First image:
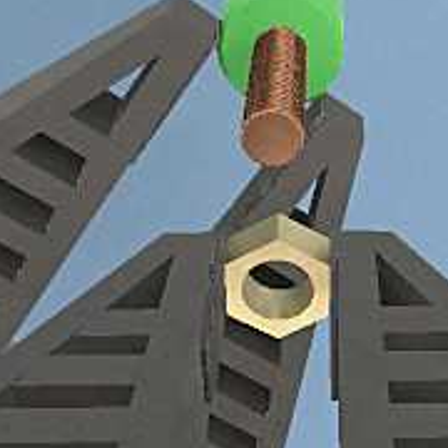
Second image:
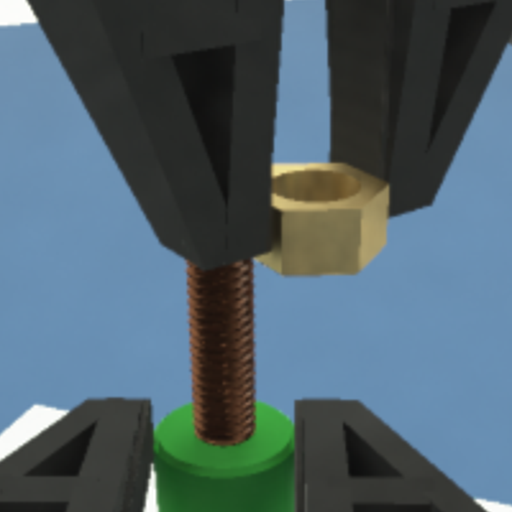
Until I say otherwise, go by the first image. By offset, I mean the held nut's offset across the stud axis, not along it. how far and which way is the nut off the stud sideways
1.6 mm right

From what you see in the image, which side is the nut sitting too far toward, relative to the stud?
The right

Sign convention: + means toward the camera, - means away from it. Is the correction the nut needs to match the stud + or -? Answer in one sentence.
The correction is +.

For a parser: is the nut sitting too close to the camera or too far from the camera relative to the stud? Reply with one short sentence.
It is too far from the camera.
